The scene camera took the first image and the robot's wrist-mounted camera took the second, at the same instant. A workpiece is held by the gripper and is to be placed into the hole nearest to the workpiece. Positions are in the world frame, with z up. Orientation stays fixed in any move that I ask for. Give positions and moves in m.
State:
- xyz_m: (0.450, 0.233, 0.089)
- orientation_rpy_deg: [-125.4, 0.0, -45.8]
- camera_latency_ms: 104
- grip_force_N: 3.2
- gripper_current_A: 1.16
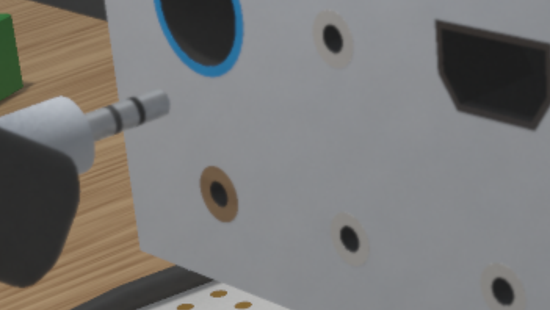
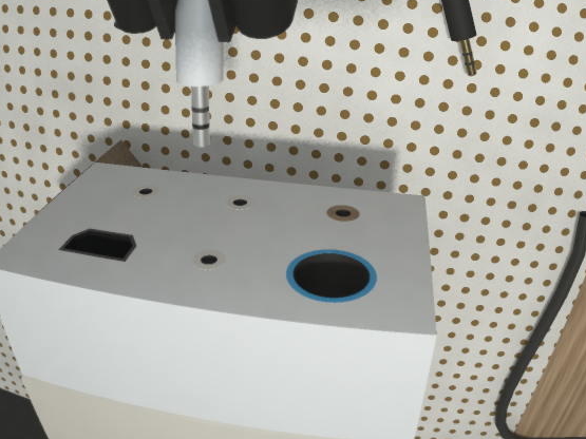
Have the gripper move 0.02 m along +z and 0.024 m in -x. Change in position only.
(-0.024, 0.000, 0.020)
